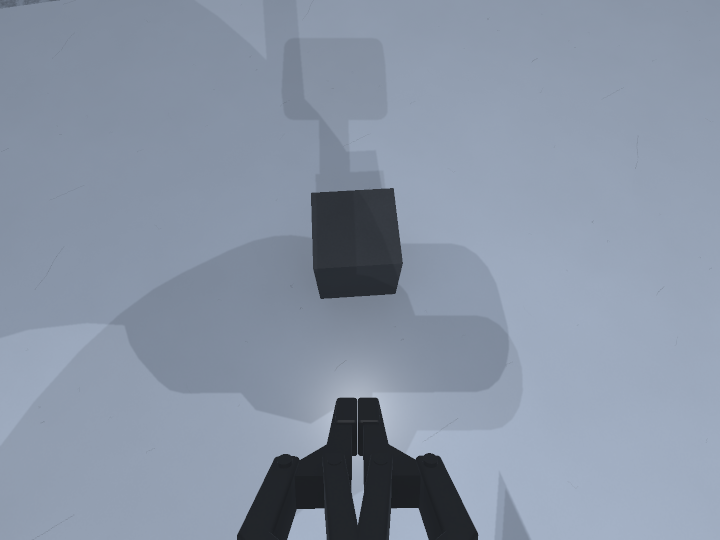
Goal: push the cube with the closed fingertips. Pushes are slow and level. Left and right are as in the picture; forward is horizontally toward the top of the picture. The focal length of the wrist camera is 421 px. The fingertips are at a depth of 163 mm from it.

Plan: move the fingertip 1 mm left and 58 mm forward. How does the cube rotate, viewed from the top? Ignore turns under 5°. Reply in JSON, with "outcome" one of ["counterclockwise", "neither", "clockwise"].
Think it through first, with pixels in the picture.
The push goes from (357, 414) to (355, 275).
In the picture, it goes mostly up.
The center of mass is at (355, 246).
The push's line passes through the center of mass.
Pushing up, through the center of mass, slides it with almost no turn.
Answer: {"outcome": "neither"}
